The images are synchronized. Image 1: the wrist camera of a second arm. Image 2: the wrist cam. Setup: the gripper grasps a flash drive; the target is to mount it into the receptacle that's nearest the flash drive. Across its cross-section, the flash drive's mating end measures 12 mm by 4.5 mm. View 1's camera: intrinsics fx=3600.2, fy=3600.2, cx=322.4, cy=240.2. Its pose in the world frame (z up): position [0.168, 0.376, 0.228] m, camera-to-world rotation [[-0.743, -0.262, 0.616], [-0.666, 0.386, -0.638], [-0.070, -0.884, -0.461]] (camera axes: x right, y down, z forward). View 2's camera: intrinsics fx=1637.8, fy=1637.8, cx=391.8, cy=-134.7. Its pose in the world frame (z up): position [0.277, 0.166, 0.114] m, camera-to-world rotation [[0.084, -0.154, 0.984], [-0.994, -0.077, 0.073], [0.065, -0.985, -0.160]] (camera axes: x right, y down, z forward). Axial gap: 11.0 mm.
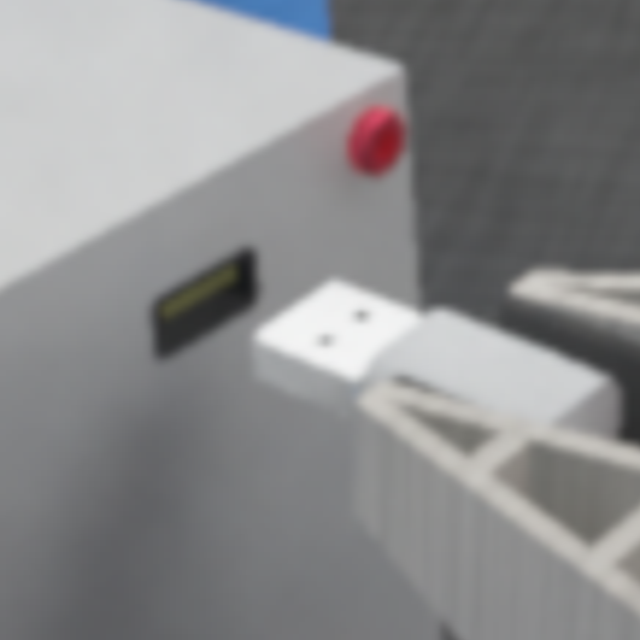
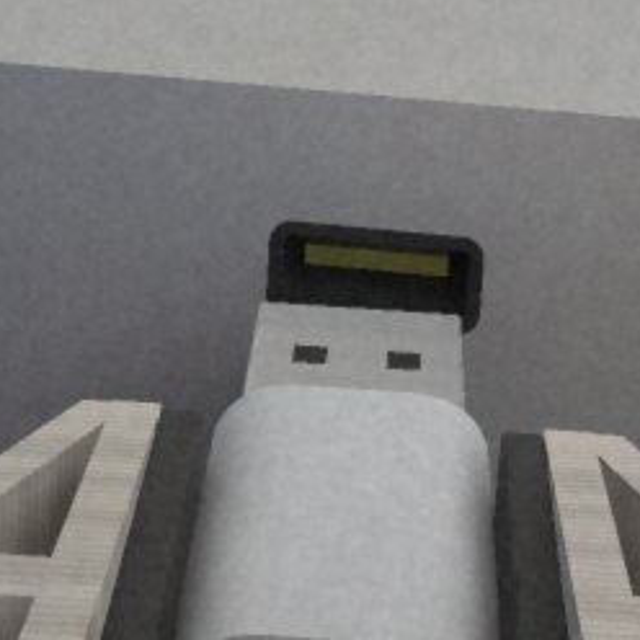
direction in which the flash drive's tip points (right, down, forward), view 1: [-0.79, -0.31, 0.52]
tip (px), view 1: (293, 329)
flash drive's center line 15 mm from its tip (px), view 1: (427, 383)
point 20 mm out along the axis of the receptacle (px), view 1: (368, 364)
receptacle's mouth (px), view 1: (205, 302)
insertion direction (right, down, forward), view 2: [0.08, -0.15, 0.98]
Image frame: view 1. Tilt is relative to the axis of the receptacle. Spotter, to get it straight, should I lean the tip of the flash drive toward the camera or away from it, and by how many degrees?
Away from the camera, 6°
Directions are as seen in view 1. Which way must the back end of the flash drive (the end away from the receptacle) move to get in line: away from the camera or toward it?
Toward it
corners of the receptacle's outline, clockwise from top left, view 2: (284, 233), (470, 251), (464, 321), (280, 303)
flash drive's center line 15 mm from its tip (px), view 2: (347, 494)
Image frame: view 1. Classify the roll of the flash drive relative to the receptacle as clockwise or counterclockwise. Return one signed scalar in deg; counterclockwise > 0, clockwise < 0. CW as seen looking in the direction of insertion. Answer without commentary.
0
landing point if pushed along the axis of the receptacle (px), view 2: (375, 267)
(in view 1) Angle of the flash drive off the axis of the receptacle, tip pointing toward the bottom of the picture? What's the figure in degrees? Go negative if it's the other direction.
-1
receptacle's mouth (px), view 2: (374, 277)
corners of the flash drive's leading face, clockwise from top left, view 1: (251, 335), (333, 280), (333, 322), (252, 378)
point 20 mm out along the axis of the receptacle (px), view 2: (339, 424)
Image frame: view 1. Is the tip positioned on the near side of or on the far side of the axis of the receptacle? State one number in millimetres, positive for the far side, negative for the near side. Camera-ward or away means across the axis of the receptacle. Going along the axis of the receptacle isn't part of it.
-0.4
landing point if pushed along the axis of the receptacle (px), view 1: (205, 295)
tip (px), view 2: (358, 340)
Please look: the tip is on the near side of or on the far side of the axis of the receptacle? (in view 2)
near side
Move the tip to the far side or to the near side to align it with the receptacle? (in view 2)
far side
